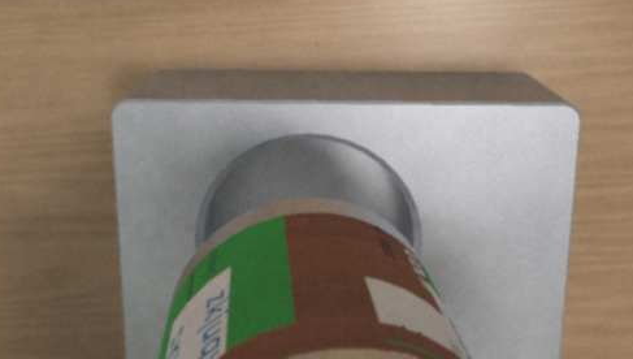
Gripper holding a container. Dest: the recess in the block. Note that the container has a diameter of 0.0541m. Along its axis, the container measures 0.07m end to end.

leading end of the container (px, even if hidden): (302, 315)
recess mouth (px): (308, 242)
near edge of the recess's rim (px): (316, 141)
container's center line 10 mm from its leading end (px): (307, 347)
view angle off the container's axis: 34.9 degrees
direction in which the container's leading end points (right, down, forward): [-0.13, -0.18, 0.98]
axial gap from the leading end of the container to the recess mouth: 34.9 mm
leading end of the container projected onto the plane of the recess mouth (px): (309, 233)

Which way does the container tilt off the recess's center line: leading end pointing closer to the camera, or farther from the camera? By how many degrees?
farther, 0.8 degrees

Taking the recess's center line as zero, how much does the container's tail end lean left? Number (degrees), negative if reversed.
-7.5

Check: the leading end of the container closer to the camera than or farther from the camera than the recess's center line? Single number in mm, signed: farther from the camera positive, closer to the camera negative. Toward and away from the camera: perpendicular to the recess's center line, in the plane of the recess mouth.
-2.7

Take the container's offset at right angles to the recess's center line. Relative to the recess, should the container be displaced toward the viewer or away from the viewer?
Away from the viewer
